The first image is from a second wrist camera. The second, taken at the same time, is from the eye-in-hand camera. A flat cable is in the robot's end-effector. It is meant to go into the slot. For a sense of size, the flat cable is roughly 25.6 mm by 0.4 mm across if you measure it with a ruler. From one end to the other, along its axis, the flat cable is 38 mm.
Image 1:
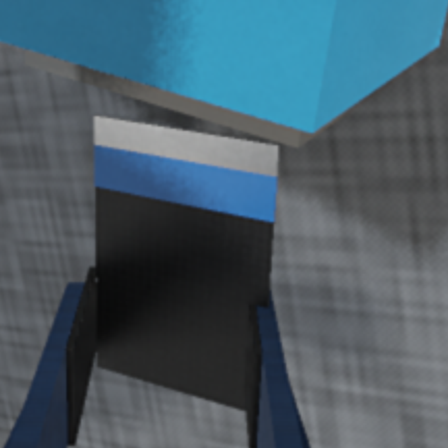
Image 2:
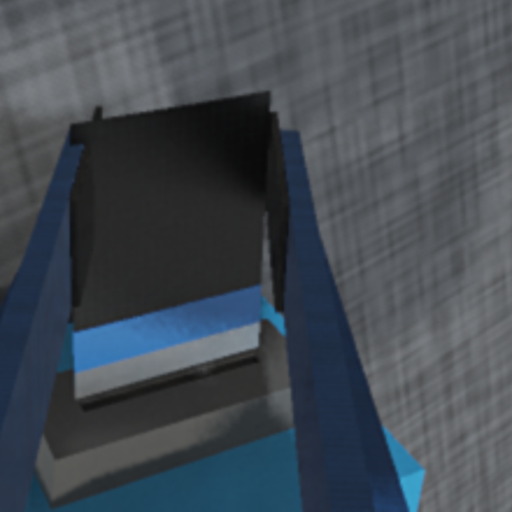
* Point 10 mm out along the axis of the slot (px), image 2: [182, 316]
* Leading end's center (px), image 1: [182, 129]
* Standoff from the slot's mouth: 4.1 mm
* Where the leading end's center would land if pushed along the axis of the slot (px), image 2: [166, 397]
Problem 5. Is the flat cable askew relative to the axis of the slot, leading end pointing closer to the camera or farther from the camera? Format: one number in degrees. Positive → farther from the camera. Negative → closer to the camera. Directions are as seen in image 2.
4
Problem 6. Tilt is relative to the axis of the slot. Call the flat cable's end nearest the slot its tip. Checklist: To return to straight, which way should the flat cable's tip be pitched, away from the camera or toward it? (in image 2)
The tip should be pitched 4° toward the camera.
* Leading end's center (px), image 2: [170, 370]
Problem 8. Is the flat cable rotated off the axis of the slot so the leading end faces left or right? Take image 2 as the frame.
Right
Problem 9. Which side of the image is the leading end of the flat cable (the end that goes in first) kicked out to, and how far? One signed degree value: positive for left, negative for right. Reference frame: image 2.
-5°
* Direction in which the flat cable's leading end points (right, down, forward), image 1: [0.03, -0.95, -0.30]
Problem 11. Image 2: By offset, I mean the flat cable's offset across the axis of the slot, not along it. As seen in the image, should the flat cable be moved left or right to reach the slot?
Right
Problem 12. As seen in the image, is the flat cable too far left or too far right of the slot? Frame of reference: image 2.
Too far left
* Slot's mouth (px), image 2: [174, 380]
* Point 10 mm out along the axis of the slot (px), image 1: [171, 161]
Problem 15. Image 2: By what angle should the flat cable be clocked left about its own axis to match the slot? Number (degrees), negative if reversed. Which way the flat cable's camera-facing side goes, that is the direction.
-6
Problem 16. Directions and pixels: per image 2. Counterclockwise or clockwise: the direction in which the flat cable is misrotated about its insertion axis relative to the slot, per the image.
clockwise
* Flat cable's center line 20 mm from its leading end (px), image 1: [178, 272]
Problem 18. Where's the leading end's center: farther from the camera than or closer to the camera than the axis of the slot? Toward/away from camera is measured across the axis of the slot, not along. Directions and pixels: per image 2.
Closer
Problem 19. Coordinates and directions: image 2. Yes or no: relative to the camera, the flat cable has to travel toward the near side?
No
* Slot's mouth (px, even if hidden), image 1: [179, 90]
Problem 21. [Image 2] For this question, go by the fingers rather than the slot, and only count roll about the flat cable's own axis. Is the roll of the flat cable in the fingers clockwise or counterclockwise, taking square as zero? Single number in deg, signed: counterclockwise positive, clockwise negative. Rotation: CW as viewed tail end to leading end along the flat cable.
24
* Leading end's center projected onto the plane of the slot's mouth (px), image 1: [186, 99]
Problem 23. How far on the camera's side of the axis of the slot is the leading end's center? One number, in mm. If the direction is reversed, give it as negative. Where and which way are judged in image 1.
3.4
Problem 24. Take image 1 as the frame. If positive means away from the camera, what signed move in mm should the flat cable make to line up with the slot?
+3.4 mm
